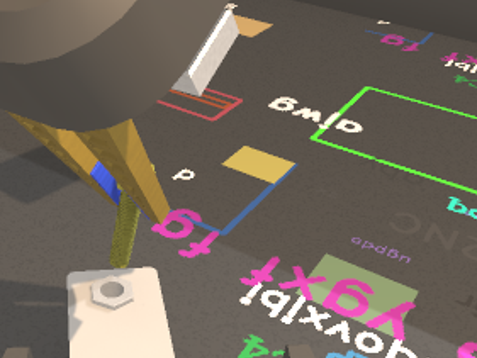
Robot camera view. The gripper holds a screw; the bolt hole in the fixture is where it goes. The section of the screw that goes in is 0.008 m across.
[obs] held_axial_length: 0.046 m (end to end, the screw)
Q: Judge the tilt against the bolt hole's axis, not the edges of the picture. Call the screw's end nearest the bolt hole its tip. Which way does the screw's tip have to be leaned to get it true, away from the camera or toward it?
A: Toward
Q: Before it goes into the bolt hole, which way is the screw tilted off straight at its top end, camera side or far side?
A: Camera side
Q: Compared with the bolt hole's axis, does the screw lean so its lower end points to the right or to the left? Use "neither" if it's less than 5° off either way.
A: left
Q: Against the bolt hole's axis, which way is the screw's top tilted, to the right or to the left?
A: right
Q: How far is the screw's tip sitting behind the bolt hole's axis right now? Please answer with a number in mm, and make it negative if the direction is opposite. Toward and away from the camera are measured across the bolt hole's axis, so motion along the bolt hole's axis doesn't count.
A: 10.1
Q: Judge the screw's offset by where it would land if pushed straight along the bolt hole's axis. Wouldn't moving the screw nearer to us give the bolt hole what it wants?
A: Yes
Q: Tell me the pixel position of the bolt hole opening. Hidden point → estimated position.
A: (112, 289)
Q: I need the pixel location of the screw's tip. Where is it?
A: (118, 261)
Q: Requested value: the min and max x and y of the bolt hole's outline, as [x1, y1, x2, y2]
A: [100, 281, 124, 297]
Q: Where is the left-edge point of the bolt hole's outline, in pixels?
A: (100, 289)
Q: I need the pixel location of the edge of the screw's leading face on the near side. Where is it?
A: (118, 268)
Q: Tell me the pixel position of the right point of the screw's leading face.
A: (128, 262)
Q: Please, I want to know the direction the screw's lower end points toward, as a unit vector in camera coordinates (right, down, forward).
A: [-0.19, 0.67, 0.71]
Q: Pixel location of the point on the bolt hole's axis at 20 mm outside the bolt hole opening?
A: (111, 248)
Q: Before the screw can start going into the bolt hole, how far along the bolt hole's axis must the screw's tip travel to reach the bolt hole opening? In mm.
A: 5.6 mm
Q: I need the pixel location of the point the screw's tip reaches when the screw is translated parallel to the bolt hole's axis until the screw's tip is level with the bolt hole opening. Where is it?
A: (119, 272)
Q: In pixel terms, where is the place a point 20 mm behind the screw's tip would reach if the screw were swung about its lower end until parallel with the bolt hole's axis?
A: (118, 219)
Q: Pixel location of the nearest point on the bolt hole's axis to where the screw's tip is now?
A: (112, 278)
